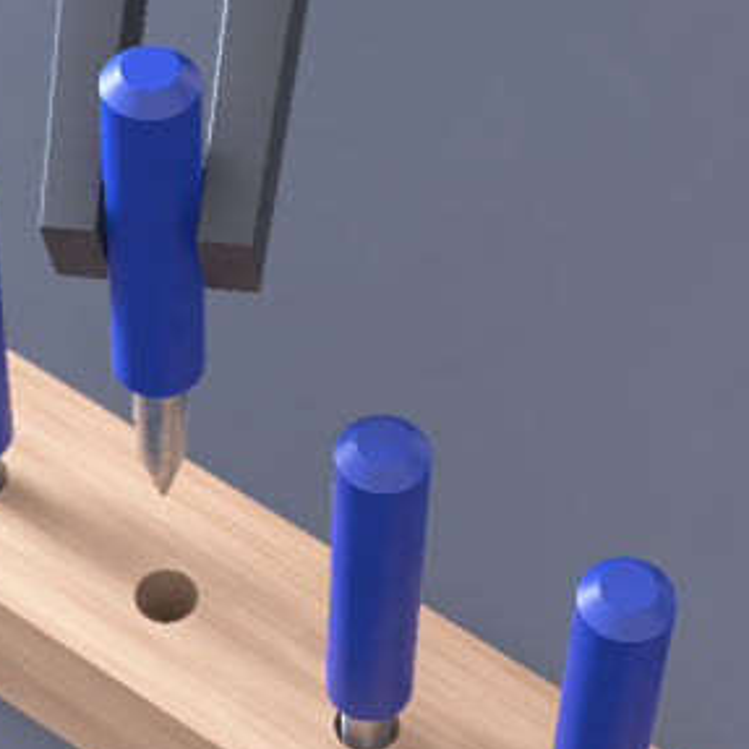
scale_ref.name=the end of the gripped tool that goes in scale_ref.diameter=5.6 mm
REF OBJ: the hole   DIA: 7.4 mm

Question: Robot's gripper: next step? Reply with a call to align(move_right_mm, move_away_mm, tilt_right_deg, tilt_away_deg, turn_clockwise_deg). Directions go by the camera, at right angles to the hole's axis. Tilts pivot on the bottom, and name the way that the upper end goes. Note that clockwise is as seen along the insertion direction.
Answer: align(-0.1, -0.6, 0, 0, 0)
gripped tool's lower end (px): (163, 492)
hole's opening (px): (166, 596)
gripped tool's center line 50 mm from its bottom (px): (153, 193)
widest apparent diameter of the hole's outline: 64 px
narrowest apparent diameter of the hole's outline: 53 px
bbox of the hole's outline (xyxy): [134, 569, 198, 623]
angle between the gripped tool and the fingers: 67 degrees
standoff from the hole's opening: 20 mm
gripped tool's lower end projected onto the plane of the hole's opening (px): (167, 591)
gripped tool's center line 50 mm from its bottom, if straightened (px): (153, 193)
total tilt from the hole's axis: 0 degrees
